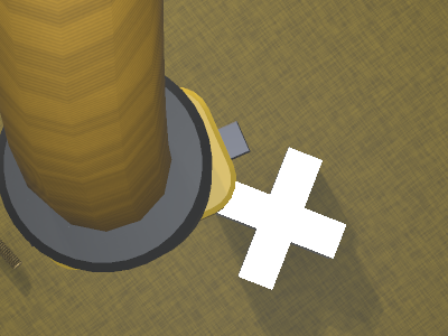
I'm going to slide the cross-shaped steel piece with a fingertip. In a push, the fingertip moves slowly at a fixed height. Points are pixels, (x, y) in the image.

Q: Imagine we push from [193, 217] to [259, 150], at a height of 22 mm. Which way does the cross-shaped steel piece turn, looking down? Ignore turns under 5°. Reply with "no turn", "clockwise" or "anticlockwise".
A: clockwise
